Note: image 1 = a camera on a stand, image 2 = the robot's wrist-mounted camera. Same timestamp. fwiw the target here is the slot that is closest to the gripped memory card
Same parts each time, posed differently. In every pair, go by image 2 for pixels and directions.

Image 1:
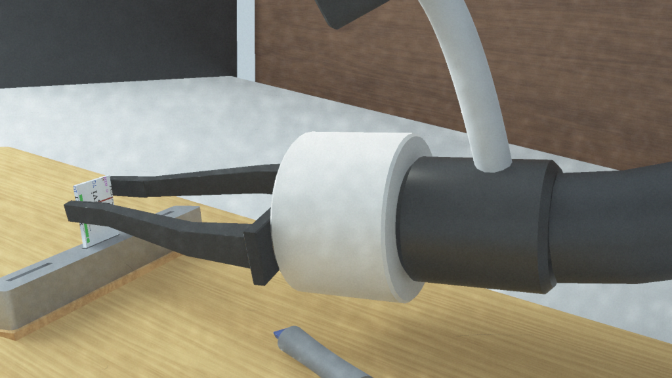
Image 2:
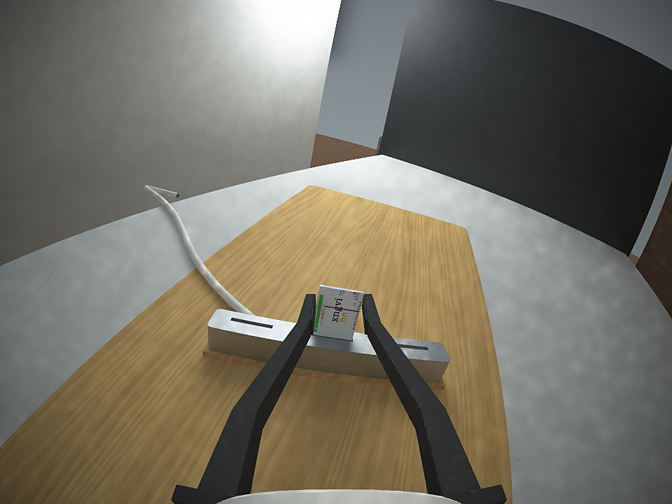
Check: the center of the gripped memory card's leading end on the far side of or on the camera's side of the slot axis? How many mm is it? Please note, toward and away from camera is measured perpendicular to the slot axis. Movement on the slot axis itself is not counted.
0.1 mm to the camera's side
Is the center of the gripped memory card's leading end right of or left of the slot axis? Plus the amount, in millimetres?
0.1 mm right
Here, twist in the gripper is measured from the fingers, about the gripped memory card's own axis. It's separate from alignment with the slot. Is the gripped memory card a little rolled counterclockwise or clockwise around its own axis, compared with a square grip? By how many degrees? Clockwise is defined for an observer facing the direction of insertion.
0°
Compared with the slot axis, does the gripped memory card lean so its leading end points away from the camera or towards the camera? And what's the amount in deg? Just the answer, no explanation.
0°
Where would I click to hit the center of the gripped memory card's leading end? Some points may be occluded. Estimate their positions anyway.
[331, 336]

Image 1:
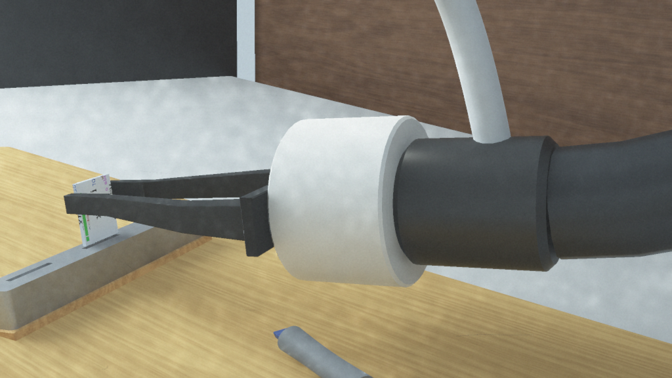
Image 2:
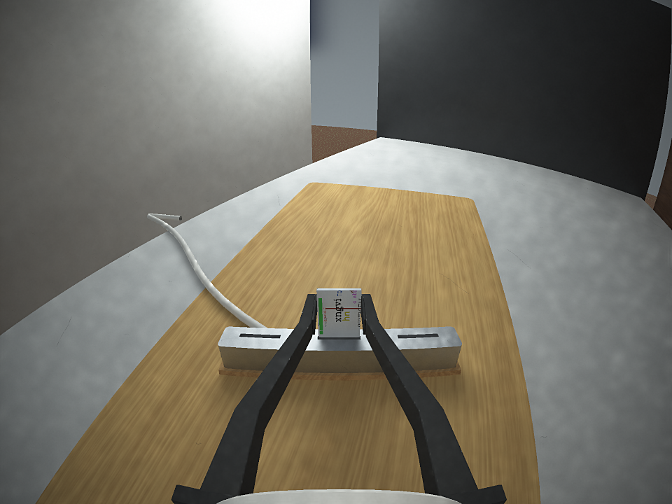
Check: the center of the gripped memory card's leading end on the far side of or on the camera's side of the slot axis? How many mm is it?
0.0 mm
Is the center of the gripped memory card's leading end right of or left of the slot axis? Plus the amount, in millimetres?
0.0 mm
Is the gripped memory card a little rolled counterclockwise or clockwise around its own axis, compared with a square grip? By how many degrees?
0°
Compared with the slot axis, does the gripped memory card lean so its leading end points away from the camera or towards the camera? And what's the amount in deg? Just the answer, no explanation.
0°
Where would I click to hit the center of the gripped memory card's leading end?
[339, 336]

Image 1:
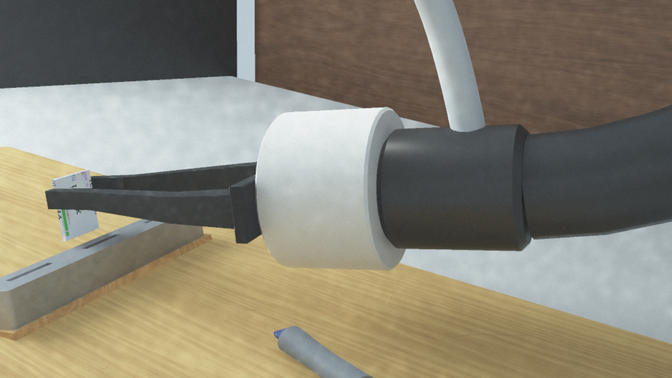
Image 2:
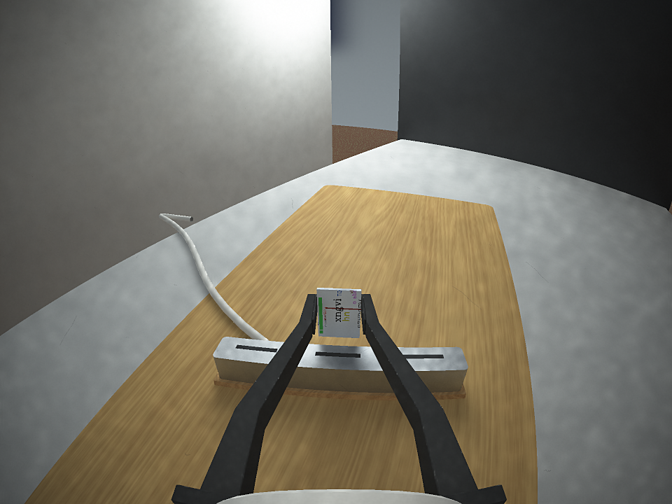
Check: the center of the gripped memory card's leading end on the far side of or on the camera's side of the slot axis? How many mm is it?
12.7 mm to the far side
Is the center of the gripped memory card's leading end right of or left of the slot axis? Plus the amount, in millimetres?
0.7 mm right
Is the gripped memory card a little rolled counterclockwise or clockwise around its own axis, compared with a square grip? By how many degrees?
4° clockwise
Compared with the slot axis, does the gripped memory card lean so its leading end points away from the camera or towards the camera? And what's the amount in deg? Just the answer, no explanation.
0°
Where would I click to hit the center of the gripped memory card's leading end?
[339, 336]

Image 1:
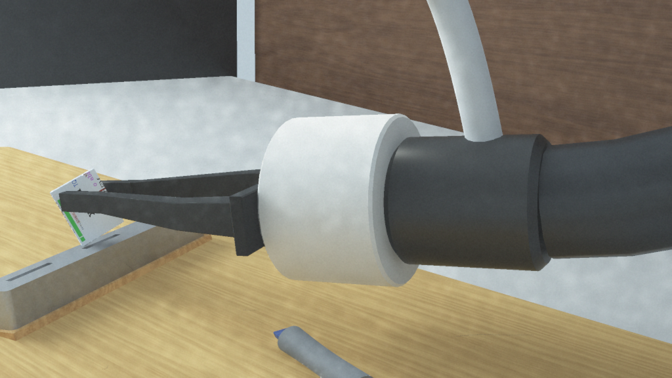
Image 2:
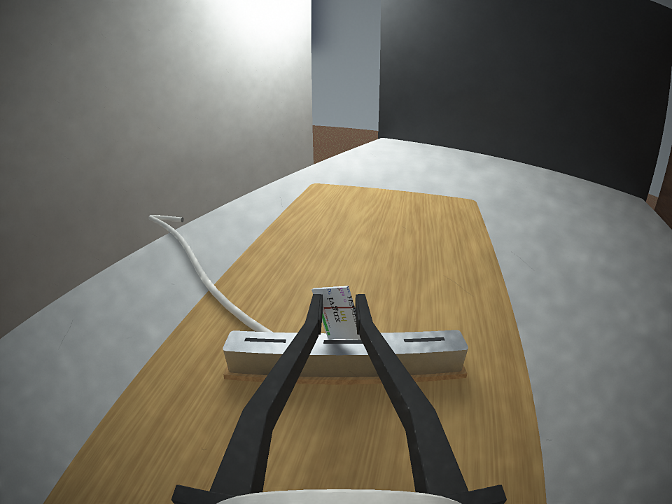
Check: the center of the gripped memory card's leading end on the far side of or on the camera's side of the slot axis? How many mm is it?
2.0 mm to the camera's side
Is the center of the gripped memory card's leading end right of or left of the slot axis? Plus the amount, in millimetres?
0.1 mm right
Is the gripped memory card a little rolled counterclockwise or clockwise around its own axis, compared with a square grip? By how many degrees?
33° clockwise
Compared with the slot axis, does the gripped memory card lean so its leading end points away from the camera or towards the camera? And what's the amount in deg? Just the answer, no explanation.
11° towards
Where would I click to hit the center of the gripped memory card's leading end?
[345, 338]
